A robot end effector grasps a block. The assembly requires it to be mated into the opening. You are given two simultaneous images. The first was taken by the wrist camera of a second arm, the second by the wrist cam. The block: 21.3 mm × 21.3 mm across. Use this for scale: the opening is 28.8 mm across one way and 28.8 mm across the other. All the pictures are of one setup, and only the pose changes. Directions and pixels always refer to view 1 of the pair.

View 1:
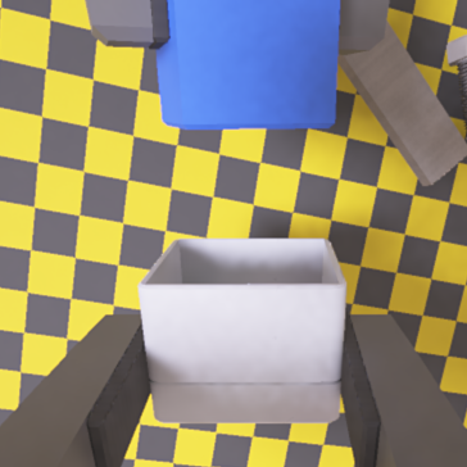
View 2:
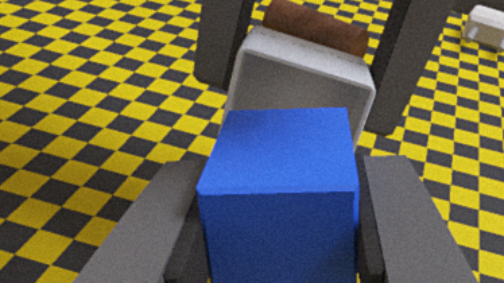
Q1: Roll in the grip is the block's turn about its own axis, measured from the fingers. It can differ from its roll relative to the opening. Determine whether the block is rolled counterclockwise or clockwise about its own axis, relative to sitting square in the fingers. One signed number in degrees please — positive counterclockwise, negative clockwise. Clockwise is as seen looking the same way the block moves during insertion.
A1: 0

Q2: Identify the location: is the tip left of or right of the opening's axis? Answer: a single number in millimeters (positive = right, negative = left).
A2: -0.3

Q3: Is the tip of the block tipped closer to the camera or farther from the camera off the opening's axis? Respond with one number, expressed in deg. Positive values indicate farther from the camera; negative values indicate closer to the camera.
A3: 0

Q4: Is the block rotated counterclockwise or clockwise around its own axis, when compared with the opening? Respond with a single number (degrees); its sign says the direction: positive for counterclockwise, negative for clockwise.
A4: 19

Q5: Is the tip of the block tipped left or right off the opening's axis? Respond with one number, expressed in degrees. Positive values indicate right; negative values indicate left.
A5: 0

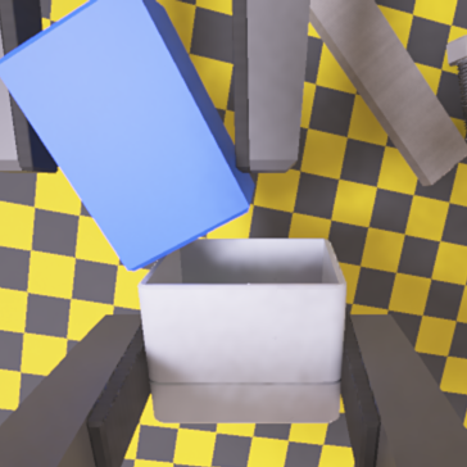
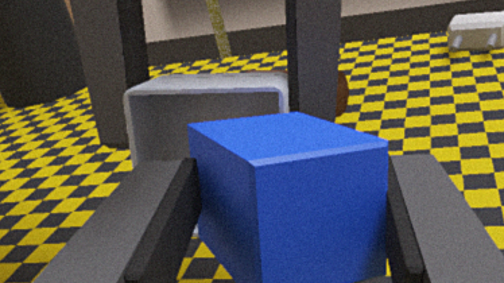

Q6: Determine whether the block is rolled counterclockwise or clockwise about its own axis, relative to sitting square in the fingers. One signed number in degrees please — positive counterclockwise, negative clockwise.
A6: 0

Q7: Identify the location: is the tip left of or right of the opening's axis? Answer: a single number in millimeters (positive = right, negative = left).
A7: -8.0

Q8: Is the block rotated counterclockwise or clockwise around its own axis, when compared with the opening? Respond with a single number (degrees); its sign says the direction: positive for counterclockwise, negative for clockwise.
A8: 0

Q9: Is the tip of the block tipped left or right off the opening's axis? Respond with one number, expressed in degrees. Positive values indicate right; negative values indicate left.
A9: 27
